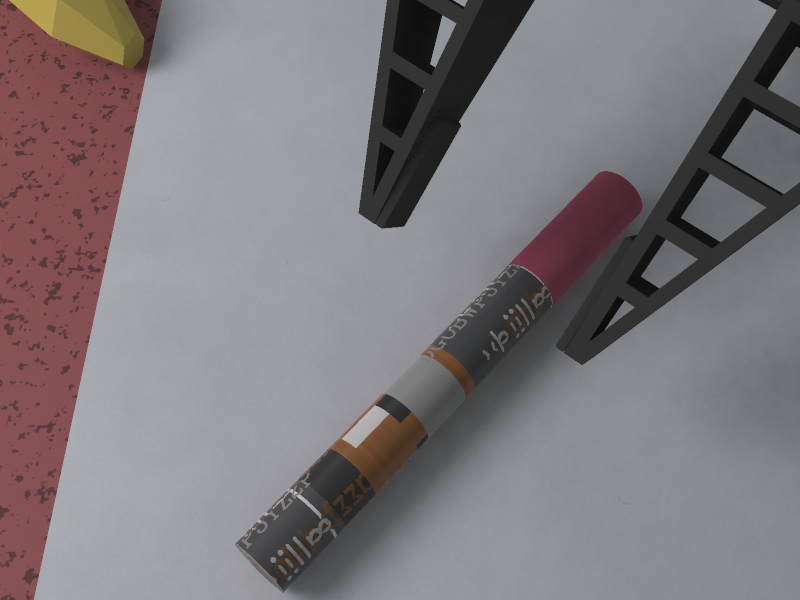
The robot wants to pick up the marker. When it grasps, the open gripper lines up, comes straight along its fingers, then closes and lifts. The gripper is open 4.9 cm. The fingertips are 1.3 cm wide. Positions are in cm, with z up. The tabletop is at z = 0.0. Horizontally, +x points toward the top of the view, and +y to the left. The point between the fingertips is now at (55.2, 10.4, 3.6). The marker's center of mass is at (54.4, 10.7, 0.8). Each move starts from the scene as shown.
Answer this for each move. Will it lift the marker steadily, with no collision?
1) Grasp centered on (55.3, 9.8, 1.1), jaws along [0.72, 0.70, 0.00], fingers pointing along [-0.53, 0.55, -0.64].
Yes.
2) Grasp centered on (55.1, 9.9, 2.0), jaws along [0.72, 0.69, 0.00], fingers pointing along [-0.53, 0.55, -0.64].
No.
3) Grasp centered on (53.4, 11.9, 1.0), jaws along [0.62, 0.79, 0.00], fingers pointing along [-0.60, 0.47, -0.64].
Yes.
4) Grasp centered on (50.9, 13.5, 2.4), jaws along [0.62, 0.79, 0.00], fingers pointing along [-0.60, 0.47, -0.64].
No.
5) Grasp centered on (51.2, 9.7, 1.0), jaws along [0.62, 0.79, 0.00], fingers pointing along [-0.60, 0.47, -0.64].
No.
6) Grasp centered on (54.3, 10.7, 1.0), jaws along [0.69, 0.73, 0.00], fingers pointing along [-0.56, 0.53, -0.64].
Yes.
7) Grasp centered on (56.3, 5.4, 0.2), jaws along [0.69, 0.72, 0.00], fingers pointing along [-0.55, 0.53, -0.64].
No.
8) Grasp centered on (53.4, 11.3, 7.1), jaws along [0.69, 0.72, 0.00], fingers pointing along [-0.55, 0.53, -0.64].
No.
